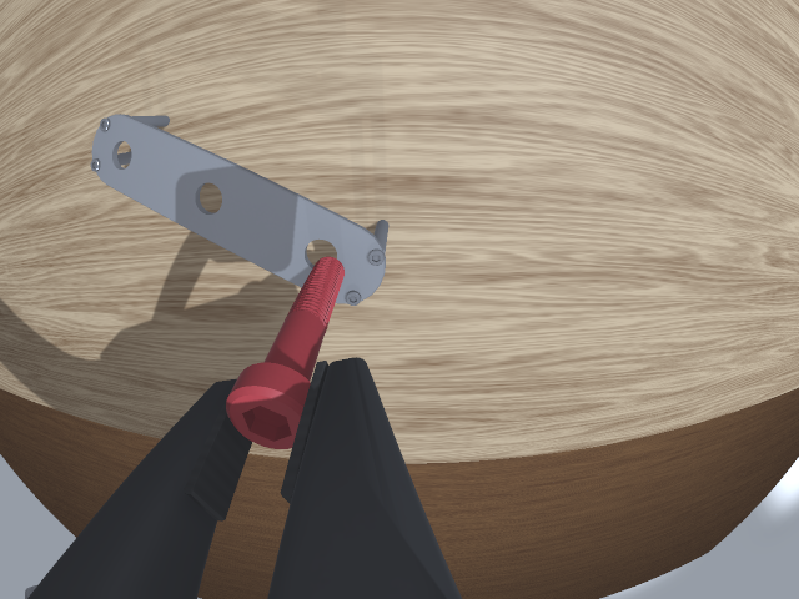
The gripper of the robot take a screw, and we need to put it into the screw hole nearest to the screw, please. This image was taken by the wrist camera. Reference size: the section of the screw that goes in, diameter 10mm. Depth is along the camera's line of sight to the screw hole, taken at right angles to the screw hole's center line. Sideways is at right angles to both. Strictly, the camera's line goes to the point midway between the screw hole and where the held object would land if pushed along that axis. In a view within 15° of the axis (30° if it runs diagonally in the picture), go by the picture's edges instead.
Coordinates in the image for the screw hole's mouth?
(320, 255)

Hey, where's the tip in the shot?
(329, 270)

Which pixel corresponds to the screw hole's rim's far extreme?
(313, 269)

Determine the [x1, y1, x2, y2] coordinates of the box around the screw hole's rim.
[304, 239, 337, 271]

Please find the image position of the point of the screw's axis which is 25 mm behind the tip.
(311, 311)

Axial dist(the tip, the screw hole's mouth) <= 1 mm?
Yes

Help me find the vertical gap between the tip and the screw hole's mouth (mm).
0.3 mm

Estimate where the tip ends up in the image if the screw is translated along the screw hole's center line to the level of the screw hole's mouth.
(329, 270)

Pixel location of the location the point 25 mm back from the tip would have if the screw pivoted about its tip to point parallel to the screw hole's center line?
(310, 308)

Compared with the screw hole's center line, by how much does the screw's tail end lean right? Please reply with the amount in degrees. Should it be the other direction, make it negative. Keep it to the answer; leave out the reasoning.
1

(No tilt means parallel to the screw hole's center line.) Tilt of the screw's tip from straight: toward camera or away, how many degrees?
Toward, 2°

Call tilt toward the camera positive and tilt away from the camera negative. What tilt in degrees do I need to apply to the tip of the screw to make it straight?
-2°

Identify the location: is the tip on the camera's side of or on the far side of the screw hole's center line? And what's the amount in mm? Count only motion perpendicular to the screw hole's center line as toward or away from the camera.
Far side, 2.8 mm

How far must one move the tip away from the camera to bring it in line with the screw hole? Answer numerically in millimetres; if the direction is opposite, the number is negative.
-2.8

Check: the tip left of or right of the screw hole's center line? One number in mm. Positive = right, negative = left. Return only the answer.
4.7

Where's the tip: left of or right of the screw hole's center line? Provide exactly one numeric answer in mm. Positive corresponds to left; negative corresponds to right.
-4.7

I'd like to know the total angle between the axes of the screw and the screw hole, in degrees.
2°
